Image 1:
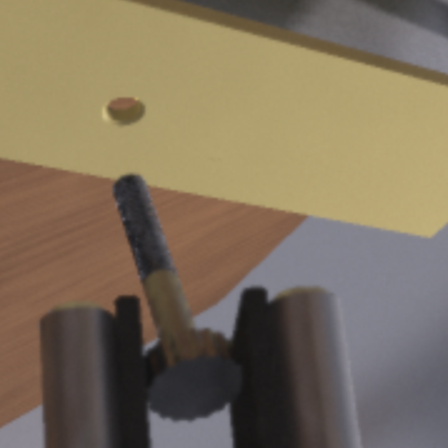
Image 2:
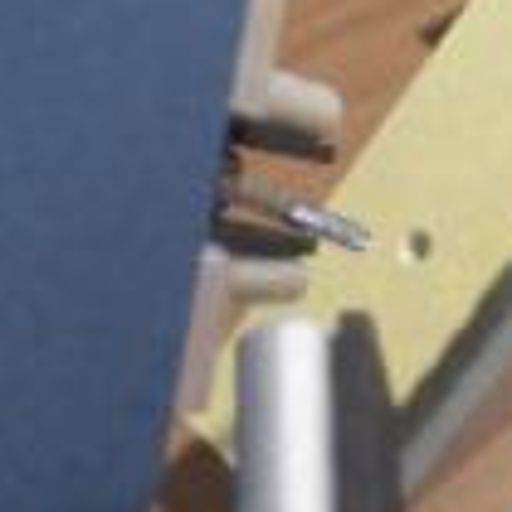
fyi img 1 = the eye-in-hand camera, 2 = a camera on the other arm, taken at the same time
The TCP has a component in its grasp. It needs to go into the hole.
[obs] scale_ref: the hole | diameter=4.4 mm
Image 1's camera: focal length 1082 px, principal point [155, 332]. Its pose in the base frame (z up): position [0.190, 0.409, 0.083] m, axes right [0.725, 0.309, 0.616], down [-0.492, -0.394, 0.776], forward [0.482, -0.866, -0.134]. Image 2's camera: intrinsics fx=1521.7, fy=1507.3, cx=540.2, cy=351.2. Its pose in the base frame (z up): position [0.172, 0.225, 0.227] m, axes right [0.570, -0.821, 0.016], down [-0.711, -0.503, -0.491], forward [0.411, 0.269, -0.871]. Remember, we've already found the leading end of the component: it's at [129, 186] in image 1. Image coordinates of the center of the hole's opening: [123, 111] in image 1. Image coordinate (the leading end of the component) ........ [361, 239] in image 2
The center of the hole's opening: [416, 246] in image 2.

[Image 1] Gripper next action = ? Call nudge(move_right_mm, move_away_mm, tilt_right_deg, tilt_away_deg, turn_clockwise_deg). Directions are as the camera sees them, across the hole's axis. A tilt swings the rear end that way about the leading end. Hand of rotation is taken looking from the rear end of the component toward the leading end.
nudge(0.7, 2.0, -7, 13, 0)
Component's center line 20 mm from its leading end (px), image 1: [170, 311]
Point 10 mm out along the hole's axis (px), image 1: [134, 178]
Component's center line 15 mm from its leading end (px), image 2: [284, 209]
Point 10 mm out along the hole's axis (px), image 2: [382, 237]
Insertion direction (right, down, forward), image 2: [0.39, 0.06, 0.92]
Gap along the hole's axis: 12.3 mm
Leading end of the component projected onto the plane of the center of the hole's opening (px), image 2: [403, 249]
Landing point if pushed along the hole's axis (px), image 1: [116, 101]

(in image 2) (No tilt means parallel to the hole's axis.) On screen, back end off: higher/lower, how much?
Higher, 5.2°
